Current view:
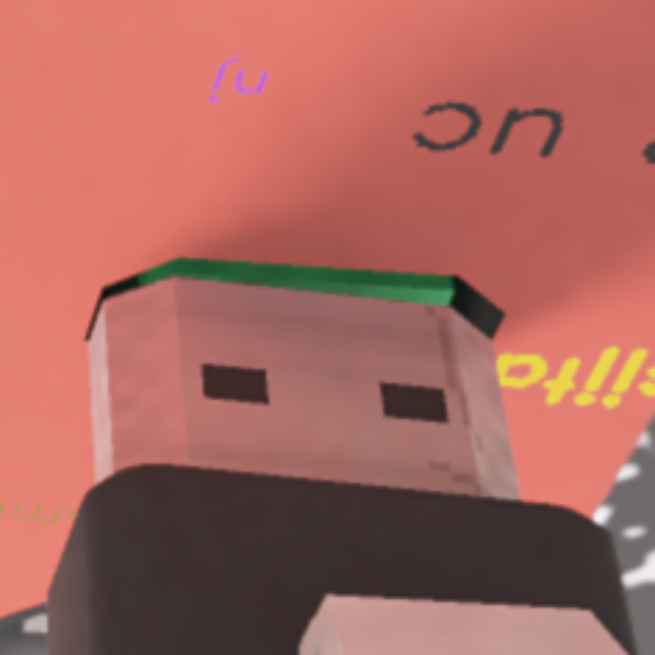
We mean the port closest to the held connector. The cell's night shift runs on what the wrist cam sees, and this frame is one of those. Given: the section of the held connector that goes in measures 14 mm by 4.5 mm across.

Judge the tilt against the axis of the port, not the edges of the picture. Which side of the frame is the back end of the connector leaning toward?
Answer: Left
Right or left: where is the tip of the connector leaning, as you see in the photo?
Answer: right
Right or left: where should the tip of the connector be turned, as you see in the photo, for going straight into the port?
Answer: left
